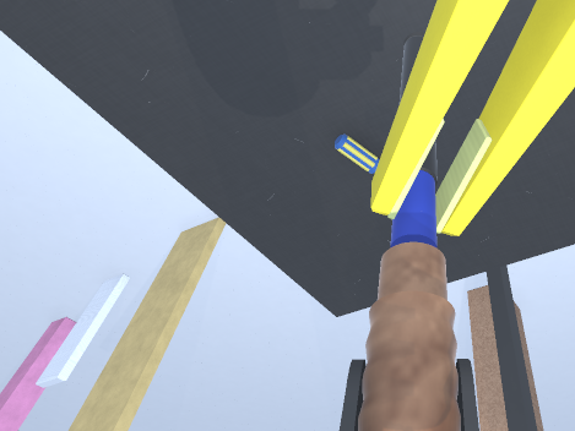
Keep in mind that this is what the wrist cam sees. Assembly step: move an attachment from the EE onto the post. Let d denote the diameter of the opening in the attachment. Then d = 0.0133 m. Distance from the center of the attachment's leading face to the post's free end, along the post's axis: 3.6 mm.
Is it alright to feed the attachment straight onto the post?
Yes. It's lined up and straight, so push it straight on.
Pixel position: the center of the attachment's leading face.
x=413, y=261
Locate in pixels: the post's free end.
x=413, y=249
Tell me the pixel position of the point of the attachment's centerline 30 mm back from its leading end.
x=410, y=400
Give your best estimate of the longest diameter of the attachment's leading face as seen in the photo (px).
64 px
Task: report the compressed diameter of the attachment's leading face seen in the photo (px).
39 px
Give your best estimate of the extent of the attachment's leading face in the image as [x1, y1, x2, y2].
[381, 241, 445, 280]
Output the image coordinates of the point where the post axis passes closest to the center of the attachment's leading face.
x=413, y=261
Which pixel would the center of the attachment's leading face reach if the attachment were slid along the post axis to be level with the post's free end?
x=413, y=249
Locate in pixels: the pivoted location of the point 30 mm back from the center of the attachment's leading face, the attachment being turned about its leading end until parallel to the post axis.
x=410, y=400
